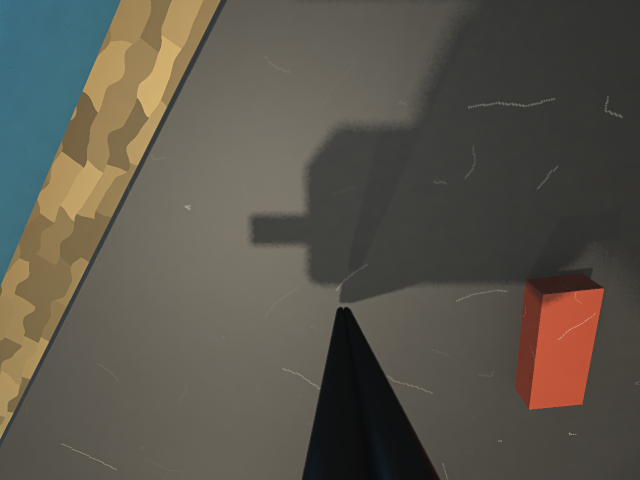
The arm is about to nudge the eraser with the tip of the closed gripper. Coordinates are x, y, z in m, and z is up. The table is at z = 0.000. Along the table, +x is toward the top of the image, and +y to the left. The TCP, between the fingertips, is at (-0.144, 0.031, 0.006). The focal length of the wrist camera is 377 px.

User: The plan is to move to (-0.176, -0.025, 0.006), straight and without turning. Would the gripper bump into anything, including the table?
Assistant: No.

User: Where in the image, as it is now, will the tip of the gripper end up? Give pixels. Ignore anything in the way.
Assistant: (488, 381)

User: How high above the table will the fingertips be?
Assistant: 0.006 m
